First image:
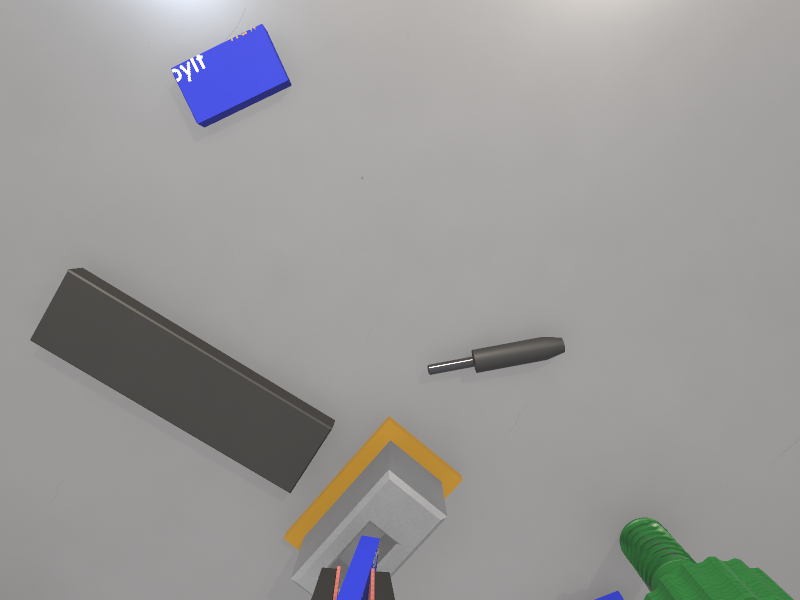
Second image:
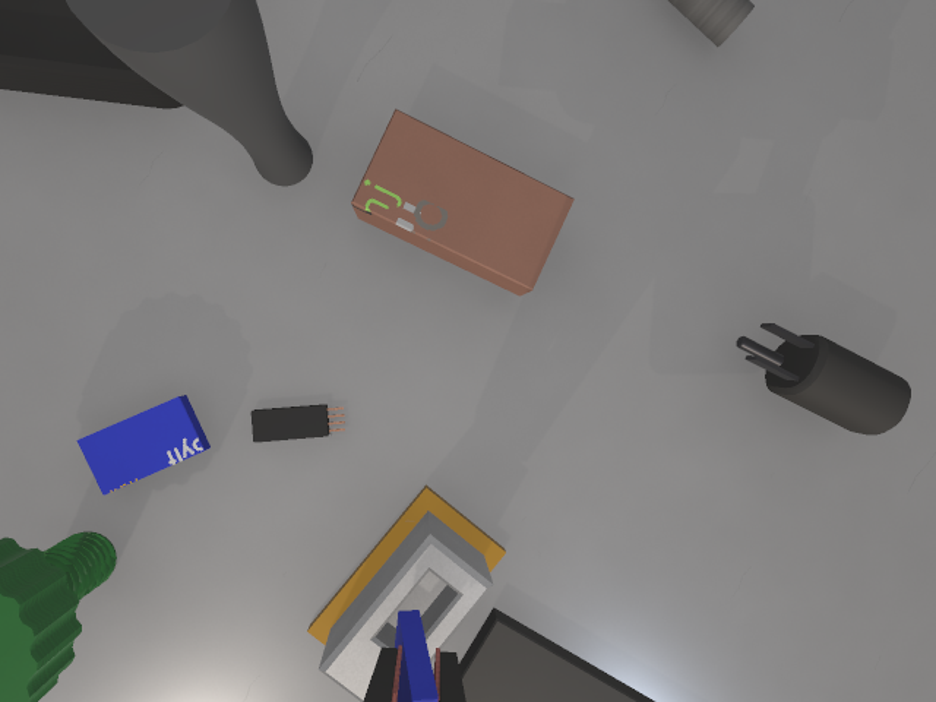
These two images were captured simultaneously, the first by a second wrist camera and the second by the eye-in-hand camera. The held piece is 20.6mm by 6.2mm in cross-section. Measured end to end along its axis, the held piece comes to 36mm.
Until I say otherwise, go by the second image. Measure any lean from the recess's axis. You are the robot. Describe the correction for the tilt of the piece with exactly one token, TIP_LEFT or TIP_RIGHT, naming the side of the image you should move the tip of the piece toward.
TIP_RIGHT

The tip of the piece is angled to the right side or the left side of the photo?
It is angled to the left side.

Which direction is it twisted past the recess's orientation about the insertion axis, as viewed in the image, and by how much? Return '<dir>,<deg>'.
counterclockwise,34

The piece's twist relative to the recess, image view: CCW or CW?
CCW

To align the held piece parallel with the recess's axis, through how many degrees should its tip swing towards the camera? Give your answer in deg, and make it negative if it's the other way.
-5

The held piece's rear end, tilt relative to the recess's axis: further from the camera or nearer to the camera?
Further

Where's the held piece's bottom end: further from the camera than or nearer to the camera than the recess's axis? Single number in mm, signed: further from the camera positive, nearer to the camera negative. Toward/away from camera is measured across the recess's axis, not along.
3.8

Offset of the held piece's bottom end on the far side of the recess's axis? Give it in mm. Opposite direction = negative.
3.8

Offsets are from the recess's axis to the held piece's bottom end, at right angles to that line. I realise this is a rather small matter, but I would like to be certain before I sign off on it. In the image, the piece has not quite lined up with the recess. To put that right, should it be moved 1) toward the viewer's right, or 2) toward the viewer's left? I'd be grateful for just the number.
1

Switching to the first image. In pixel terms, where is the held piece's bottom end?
(367, 566)

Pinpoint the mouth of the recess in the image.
(359, 561)

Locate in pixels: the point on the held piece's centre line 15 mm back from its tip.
(358, 595)

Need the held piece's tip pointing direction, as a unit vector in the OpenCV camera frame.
[0.12, -0.04, 0.99]

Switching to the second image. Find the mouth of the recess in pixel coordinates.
(417, 616)

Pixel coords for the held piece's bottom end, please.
(405, 642)

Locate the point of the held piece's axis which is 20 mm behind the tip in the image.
(412, 690)

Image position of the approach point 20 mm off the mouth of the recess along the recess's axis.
(417, 653)

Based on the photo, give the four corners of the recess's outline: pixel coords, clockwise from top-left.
(429, 572), (458, 595), (404, 661), (374, 638)

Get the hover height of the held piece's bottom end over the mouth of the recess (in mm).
7.5 mm

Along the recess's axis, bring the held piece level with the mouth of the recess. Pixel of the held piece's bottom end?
(405, 629)

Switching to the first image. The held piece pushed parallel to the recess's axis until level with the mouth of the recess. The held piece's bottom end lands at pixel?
(369, 551)
